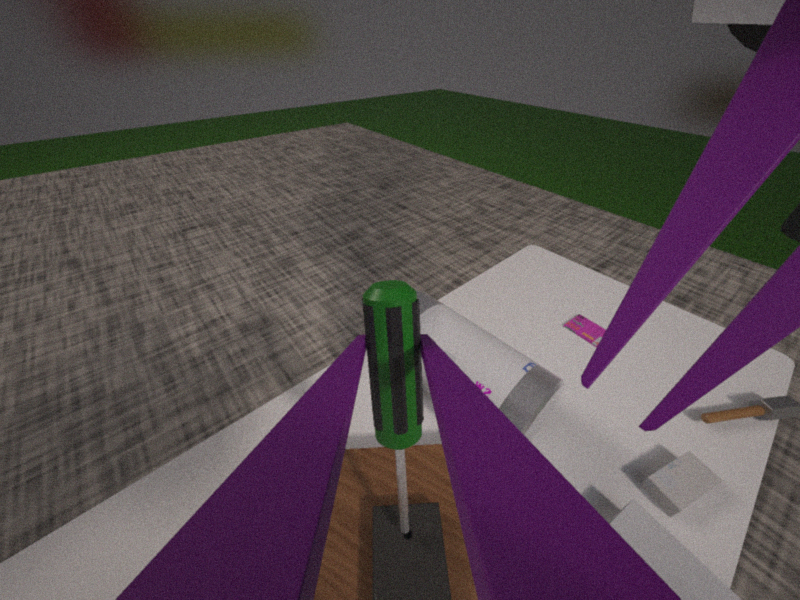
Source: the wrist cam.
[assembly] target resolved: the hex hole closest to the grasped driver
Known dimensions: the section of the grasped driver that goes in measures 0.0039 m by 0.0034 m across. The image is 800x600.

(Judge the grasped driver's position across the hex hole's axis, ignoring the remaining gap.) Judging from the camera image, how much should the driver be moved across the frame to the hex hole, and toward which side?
1 mm toward the right
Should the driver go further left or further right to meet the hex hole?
right
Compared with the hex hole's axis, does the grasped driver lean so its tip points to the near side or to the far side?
near side
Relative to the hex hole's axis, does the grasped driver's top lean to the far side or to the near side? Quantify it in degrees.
far side, 22°
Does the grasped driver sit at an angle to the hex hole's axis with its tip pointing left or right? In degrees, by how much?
right, 5°
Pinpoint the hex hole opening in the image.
(407, 533)
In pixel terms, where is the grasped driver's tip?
(404, 529)
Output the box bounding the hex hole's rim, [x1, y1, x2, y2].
[403, 528, 412, 539]
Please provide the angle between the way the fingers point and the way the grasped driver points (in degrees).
85°
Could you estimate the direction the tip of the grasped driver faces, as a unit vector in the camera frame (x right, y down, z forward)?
[0.05, 0.95, 0.30]
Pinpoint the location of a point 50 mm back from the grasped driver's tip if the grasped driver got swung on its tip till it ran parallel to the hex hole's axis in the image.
(407, 480)
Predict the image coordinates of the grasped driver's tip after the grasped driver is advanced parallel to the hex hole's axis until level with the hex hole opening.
(404, 533)
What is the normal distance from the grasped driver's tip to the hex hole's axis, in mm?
1 mm
